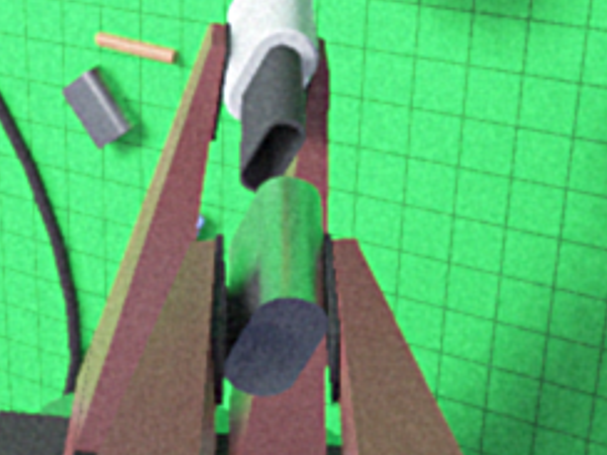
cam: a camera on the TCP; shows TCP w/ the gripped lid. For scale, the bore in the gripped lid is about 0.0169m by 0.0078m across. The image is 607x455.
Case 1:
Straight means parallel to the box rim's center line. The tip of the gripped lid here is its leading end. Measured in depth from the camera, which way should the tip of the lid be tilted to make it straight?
Away from the camera
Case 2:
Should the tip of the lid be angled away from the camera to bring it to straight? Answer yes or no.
yes
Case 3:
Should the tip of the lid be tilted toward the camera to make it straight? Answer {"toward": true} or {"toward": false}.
{"toward": false}
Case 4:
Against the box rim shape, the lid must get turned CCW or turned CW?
CW
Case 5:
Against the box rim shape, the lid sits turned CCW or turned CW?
CCW
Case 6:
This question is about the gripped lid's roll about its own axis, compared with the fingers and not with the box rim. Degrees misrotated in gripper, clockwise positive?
+24°
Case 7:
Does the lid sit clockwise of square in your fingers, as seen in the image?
Yes
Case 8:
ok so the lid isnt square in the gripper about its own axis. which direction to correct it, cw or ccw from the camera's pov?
ccw
